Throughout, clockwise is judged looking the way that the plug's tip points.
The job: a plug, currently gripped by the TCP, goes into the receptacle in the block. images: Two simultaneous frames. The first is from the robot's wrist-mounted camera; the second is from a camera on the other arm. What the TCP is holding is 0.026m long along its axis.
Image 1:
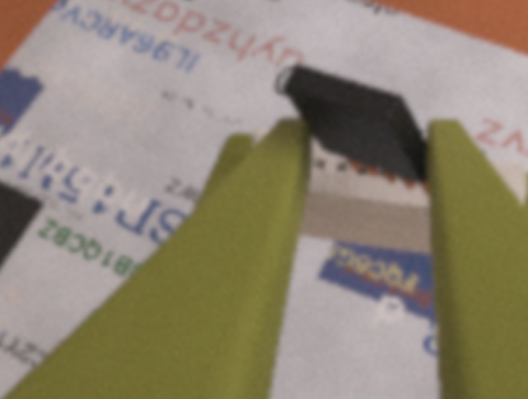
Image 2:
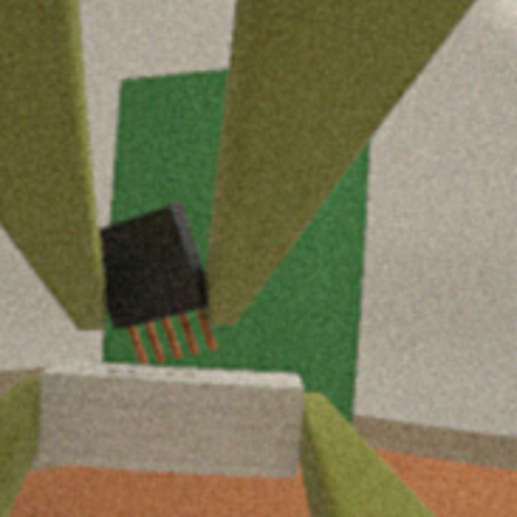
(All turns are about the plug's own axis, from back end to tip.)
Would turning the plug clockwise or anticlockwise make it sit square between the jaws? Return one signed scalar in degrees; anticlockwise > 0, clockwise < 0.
+29
